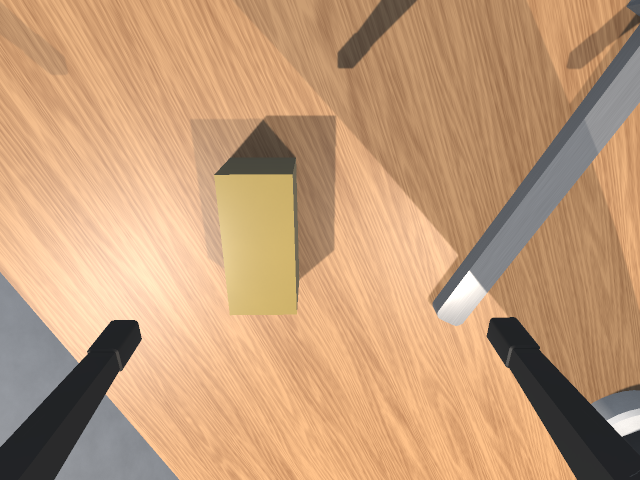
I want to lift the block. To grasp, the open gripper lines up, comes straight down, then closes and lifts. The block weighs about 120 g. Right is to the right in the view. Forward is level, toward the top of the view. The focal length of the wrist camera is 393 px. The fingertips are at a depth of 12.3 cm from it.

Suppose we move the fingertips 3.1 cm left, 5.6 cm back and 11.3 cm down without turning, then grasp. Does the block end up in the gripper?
Yes

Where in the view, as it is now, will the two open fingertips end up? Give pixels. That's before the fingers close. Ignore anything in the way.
[179, 294] and [351, 292]

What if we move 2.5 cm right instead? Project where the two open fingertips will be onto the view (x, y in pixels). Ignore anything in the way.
[221, 329] and [566, 326]
